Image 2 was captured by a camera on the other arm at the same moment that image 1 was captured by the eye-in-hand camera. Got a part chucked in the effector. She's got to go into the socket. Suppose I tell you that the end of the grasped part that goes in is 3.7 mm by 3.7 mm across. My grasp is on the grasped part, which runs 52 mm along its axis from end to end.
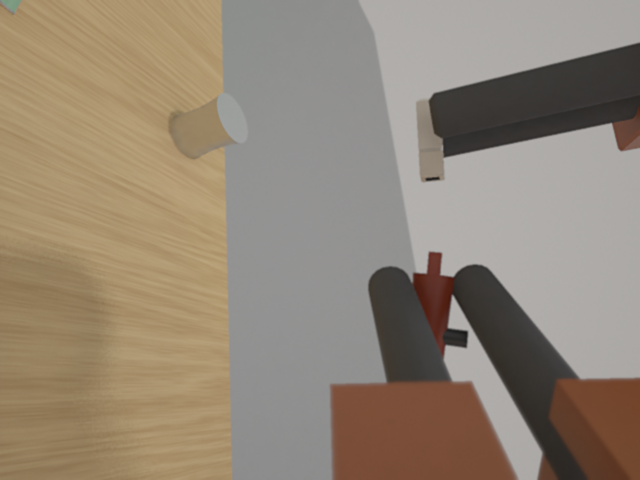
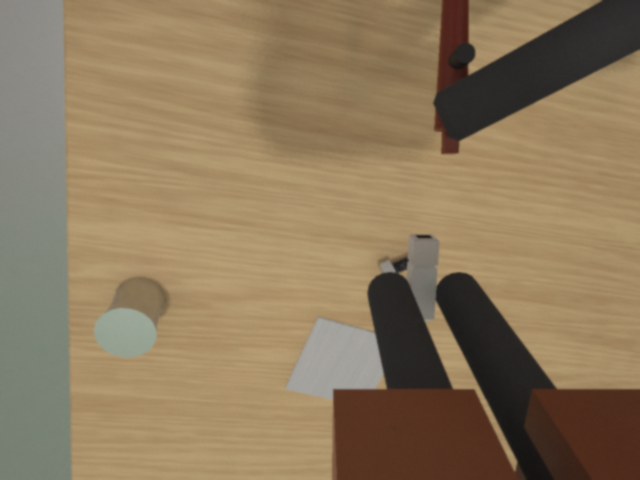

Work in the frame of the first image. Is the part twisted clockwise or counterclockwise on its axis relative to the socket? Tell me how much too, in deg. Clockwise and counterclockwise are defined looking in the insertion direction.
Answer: 0°
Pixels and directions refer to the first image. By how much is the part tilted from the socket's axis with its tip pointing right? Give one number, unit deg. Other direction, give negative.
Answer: 8
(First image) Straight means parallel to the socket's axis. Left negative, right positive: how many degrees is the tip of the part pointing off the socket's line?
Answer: 8°
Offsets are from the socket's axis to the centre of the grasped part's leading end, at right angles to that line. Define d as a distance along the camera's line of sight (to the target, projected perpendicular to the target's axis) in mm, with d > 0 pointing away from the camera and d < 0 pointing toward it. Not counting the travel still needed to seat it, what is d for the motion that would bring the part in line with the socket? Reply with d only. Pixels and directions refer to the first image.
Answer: 5.5
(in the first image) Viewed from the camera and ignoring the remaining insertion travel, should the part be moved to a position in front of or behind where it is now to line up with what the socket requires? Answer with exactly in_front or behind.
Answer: behind
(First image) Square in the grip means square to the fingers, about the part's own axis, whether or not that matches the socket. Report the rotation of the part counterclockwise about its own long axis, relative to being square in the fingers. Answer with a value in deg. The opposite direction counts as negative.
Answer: 15
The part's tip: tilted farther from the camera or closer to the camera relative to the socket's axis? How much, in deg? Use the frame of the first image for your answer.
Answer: 0°
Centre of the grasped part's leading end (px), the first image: (435, 252)
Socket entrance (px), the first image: (432, 178)
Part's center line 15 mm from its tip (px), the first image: (430, 307)
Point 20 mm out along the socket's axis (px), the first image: (436, 246)
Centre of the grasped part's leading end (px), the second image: (449, 153)
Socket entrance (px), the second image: (423, 236)
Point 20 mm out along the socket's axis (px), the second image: (428, 162)
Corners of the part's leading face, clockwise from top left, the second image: (441, 154), (444, 153), (459, 153), (454, 154)
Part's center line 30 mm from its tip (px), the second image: (454, 33)
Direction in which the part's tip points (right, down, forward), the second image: [0.00, 0.99, 0.11]
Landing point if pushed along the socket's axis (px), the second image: (443, 236)
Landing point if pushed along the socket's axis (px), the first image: (431, 174)
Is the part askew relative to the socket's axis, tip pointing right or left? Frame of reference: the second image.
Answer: Right
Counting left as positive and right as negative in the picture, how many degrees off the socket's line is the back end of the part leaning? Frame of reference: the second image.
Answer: 2°
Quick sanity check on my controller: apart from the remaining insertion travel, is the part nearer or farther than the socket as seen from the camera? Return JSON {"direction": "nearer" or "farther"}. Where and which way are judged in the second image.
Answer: {"direction": "farther"}
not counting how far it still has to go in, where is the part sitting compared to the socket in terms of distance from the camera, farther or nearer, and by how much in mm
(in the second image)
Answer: farther, 1.6 mm
